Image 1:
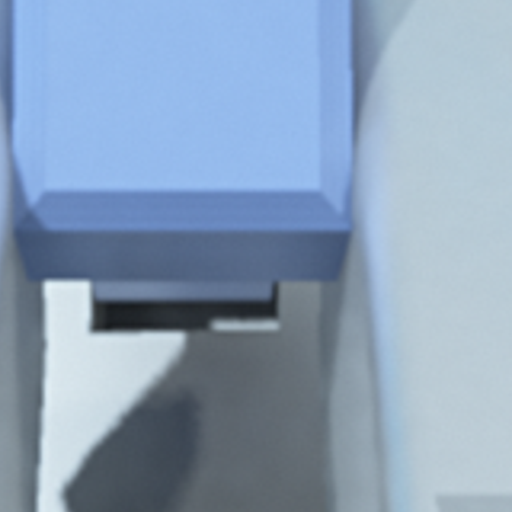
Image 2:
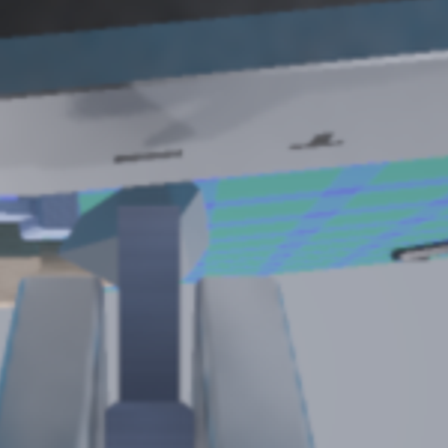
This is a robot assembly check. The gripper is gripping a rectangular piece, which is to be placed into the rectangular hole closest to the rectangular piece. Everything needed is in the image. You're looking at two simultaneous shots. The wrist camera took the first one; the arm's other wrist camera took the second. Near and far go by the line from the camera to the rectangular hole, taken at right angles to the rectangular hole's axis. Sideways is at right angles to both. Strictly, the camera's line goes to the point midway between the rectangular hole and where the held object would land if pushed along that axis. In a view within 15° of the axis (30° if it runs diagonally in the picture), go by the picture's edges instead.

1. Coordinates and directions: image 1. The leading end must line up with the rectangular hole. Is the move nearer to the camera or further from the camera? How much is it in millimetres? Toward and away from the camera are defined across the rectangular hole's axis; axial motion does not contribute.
0.7 mm further
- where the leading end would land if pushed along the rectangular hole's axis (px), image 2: [144, 156]
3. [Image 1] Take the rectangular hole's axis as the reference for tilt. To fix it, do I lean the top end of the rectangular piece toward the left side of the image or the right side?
Left side
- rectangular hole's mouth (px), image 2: [148, 157]
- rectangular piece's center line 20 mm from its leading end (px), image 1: [182, 157]
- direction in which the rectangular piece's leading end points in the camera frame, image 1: [0.00, 0.18, 0.98]
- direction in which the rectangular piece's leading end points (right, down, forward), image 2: [0.00, -1.00, 0.04]
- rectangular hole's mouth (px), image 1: [184, 286]
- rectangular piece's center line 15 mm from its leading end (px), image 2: [149, 335]
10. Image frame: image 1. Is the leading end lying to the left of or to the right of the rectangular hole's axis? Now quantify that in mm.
0.3 mm right
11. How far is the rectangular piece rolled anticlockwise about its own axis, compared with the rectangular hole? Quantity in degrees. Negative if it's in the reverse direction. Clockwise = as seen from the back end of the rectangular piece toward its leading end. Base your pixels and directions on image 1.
0.0
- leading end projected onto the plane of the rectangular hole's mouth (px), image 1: [196, 298]
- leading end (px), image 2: [149, 208]
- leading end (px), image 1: [182, 262]
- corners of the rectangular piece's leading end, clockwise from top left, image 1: [95, 226], [270, 226], [270, 298], [94, 298]
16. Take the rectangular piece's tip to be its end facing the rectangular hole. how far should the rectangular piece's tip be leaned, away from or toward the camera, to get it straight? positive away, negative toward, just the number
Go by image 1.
-6.0°
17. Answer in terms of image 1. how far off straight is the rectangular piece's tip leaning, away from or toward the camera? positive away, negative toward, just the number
+6.0°
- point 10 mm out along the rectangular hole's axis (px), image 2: [156, 241]
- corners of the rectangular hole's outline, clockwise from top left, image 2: [114, 156], [183, 149], [181, 157], [115, 163]
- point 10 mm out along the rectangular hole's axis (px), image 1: [160, 224]
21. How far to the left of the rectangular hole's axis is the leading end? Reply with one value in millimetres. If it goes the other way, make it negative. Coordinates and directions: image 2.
0.5
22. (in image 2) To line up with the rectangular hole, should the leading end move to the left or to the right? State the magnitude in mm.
0.5 mm right
